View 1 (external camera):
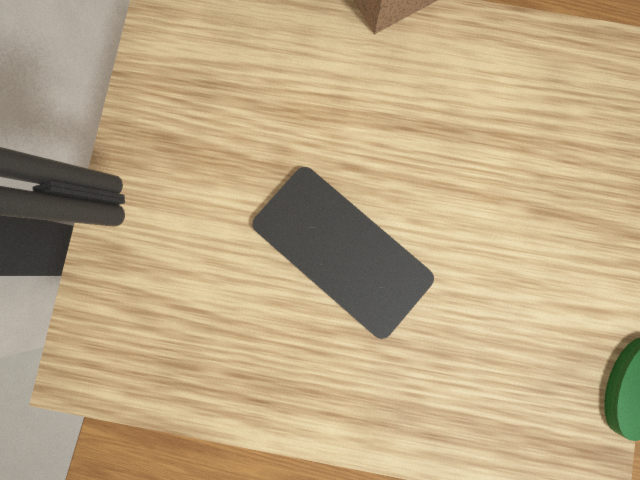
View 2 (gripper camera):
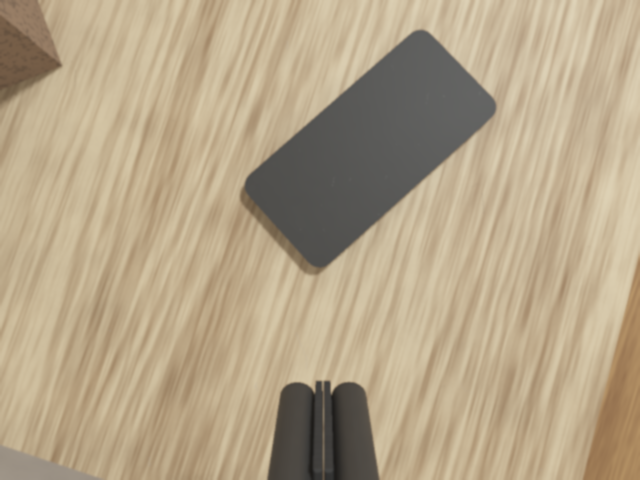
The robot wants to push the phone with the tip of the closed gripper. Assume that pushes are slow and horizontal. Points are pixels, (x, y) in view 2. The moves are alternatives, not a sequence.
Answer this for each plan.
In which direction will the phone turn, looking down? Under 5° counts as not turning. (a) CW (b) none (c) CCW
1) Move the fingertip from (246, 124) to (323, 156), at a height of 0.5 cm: c
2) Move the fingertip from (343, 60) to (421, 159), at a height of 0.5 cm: a
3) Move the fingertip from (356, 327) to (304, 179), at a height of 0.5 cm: a
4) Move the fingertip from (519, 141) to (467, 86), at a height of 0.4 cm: c
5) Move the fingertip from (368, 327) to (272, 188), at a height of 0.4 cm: a
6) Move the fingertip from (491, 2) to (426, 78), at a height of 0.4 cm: b
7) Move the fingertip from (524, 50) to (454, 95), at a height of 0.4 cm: b
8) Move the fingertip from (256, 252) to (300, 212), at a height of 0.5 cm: b
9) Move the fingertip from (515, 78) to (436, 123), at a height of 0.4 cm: b
